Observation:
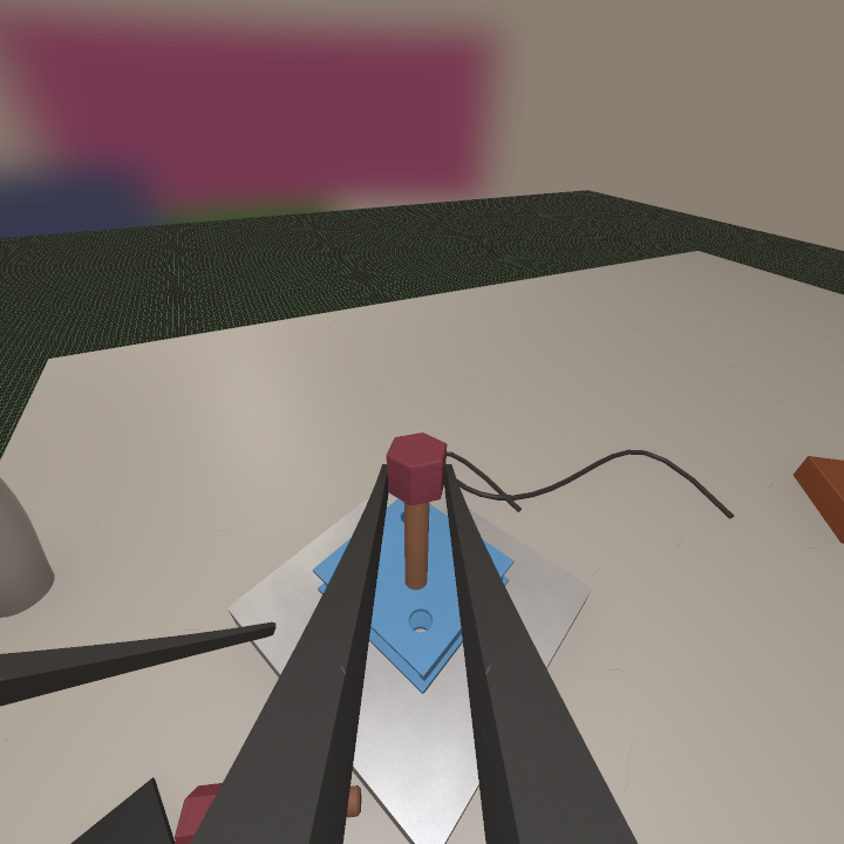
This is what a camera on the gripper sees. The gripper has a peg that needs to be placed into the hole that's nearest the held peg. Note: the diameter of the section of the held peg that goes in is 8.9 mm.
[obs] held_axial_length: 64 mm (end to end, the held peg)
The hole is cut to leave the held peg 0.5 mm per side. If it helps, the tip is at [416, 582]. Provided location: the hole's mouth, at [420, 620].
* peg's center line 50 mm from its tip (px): [417, 482]
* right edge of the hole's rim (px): [432, 620]
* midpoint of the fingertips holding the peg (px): [417, 475]
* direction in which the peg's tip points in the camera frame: [-0.01, 0.86, 0.50]
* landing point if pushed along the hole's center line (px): [415, 612]
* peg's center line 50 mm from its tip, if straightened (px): [416, 498]
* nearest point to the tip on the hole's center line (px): [421, 590]

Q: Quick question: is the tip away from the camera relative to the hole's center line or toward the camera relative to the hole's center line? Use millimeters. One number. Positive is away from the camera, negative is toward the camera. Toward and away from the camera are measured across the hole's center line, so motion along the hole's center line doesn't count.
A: 3.5

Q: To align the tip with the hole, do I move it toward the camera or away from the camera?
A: toward

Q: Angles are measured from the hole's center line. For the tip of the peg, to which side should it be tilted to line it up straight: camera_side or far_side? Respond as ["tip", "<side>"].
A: ["tip", "far_side"]
